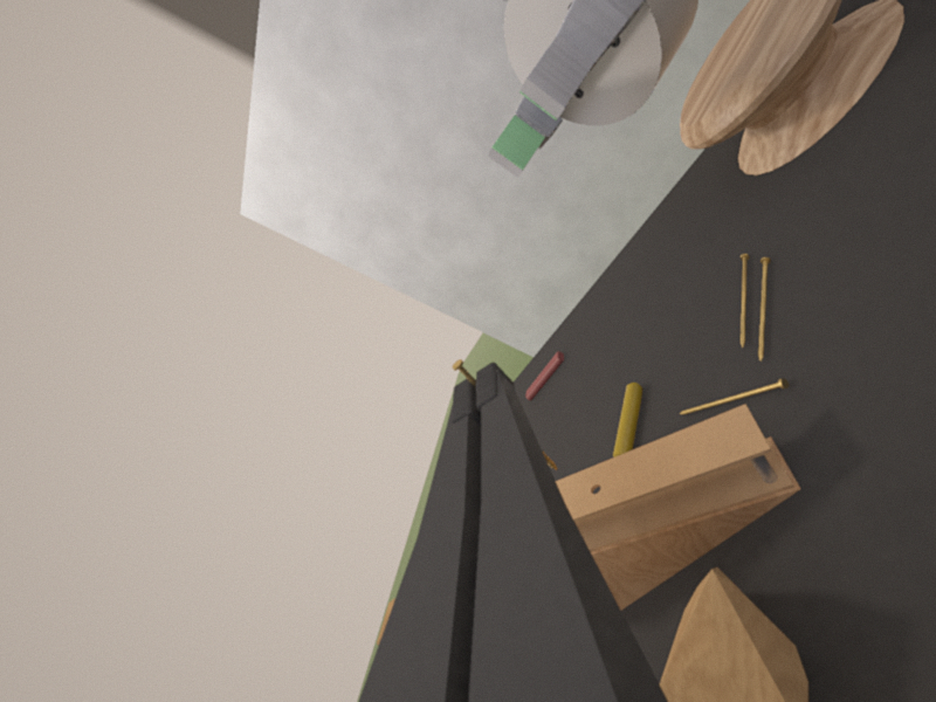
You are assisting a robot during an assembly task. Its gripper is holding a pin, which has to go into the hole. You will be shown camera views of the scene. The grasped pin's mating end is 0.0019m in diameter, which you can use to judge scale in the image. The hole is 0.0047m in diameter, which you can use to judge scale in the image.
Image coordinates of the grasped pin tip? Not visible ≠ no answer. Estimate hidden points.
(557, 470)

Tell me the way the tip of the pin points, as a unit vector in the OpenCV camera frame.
[0.63, 0.68, 0.38]

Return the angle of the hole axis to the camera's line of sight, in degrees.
47

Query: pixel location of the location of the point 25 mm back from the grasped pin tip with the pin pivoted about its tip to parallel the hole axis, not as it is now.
(518, 428)

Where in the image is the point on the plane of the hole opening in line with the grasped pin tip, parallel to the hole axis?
(596, 511)

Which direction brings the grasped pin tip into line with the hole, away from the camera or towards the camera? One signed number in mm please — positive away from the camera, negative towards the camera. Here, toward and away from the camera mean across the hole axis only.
9
